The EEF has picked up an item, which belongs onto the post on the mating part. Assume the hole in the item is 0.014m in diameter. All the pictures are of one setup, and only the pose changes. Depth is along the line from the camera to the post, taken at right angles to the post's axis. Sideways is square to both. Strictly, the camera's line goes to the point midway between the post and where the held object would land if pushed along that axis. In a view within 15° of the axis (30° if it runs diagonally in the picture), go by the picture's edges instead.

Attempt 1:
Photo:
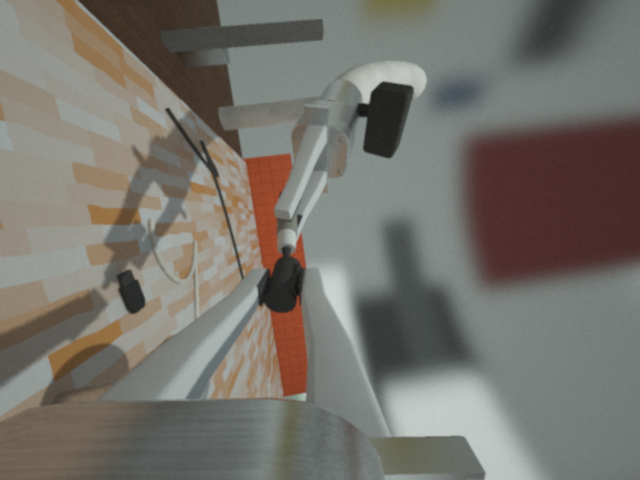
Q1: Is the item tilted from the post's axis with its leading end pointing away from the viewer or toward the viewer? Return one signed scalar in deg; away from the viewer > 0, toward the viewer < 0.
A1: 16
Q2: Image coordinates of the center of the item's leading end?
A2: [288, 266]
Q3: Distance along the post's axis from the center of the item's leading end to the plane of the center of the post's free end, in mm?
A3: 4.6 mm

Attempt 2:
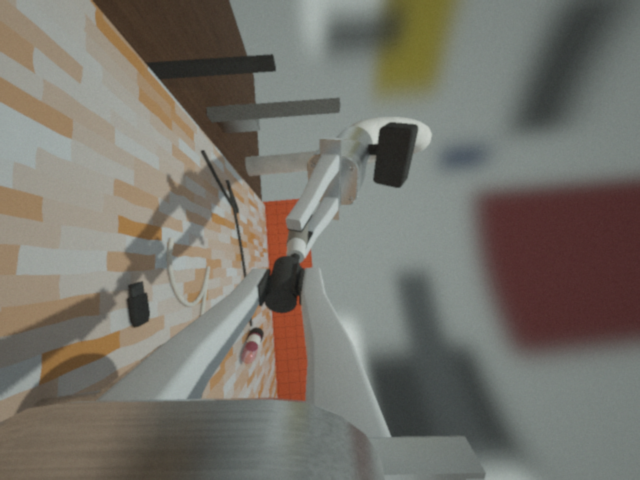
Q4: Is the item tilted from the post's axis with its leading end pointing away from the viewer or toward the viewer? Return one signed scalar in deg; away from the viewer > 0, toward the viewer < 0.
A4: 3
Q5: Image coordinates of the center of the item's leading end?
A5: [287, 266]
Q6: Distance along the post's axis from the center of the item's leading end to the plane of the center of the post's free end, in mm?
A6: 0.6 mm

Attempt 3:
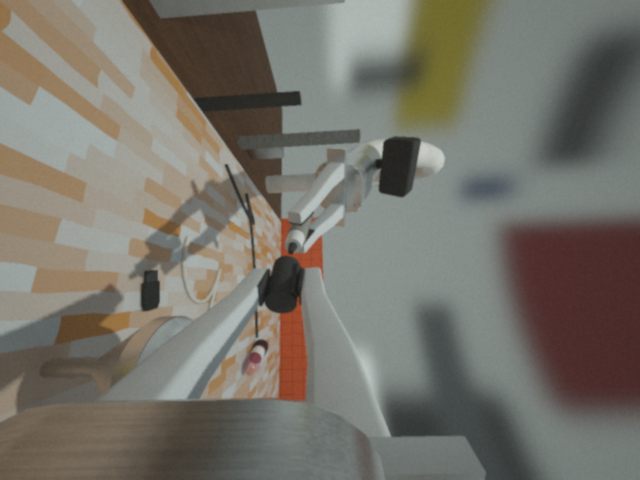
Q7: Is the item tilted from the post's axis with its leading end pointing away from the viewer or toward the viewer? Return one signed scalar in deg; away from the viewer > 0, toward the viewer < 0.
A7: -3
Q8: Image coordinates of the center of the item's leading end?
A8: [287, 265]
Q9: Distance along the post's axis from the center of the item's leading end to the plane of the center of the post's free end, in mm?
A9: 12.5 mm

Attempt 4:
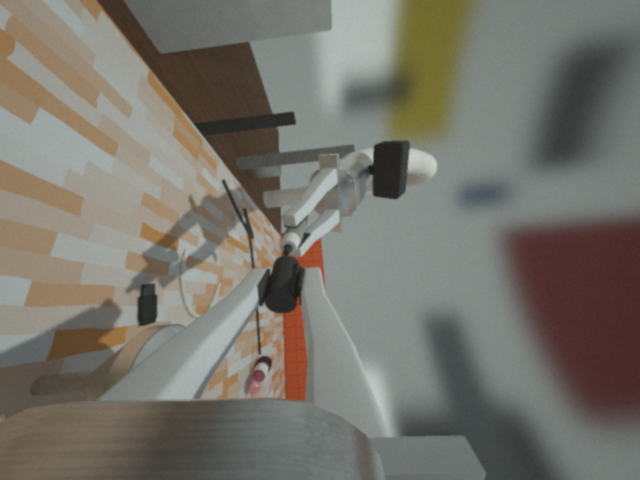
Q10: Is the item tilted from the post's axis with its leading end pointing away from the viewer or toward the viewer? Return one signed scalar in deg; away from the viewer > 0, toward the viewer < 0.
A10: -7
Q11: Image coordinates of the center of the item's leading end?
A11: [287, 265]
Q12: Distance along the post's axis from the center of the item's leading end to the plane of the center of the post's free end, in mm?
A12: 11.4 mm

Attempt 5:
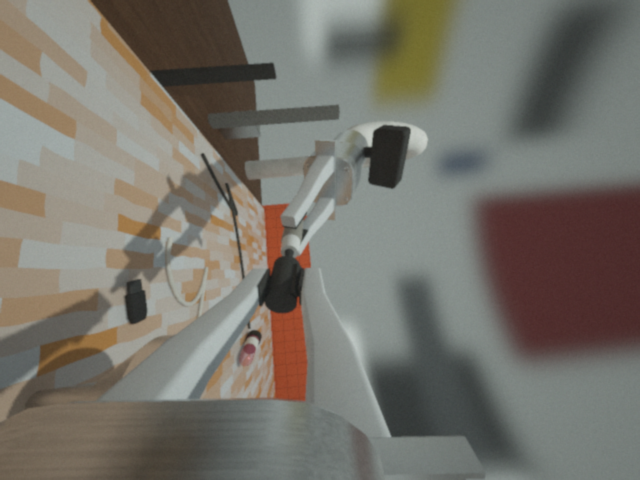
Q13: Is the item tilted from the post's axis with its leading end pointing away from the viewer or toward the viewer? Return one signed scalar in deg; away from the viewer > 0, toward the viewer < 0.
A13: 0
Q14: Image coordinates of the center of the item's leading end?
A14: [287, 265]
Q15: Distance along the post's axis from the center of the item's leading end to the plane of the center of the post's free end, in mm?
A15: 5.6 mm

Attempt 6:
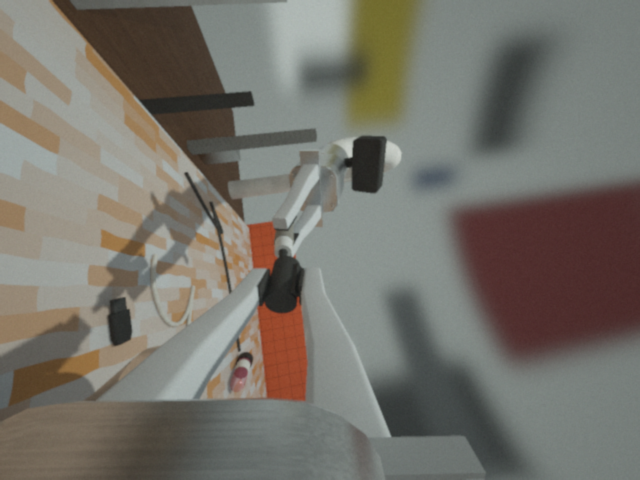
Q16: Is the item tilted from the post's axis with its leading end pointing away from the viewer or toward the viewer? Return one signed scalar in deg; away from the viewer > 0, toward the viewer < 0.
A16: -6
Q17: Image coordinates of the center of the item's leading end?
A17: [287, 265]
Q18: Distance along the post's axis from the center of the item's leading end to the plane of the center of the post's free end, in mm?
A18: 8.3 mm

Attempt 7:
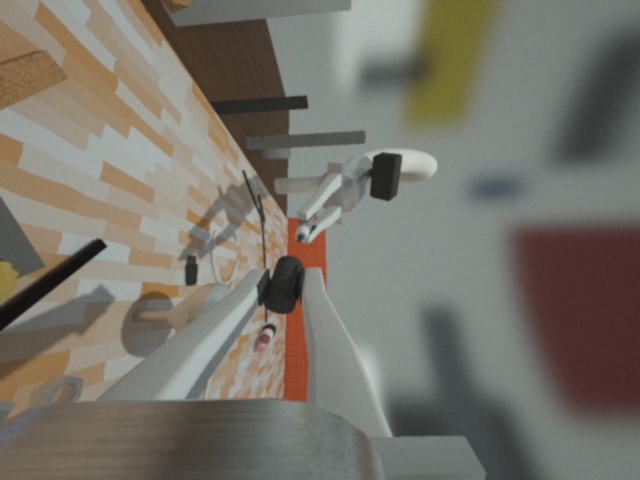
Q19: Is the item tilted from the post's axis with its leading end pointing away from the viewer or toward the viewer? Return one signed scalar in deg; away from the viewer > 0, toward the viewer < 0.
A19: -10
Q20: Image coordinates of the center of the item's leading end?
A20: [290, 264]
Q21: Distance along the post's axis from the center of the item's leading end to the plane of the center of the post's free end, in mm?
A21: 70.0 mm
